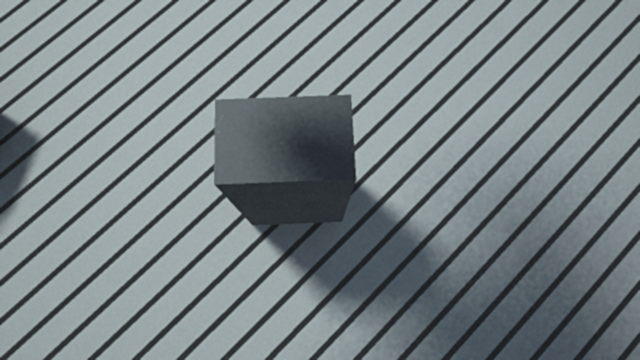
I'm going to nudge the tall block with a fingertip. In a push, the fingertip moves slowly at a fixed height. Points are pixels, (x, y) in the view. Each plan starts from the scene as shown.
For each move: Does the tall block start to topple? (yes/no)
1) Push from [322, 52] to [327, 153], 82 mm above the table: yes
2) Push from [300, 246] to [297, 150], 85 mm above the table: yes
